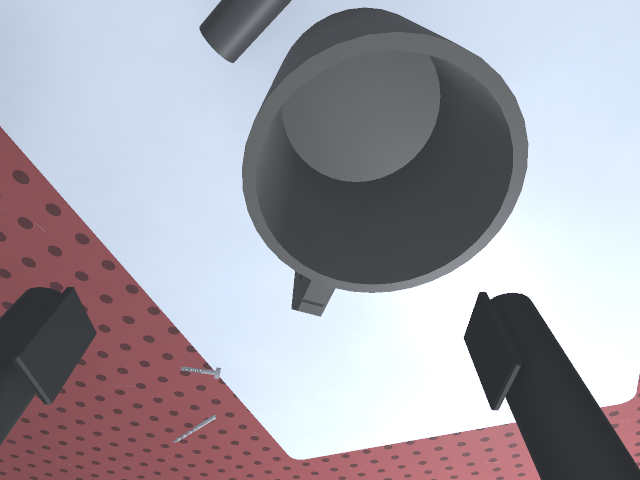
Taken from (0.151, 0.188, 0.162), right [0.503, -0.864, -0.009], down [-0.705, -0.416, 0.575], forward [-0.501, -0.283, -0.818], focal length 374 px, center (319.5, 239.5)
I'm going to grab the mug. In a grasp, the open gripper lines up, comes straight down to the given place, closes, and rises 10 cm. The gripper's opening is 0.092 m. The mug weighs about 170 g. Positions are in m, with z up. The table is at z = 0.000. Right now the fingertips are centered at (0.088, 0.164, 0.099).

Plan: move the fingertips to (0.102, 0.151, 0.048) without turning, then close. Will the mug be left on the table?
No

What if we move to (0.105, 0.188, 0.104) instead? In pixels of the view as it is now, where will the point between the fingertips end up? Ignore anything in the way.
(203, 231)

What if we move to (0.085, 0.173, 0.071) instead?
(257, 240)

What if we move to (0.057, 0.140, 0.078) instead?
(306, 347)

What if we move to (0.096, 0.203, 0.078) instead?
(159, 175)

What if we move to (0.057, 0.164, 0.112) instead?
(218, 426)

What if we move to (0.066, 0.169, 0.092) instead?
(230, 336)

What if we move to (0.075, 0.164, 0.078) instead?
(264, 290)

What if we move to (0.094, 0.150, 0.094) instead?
(340, 304)
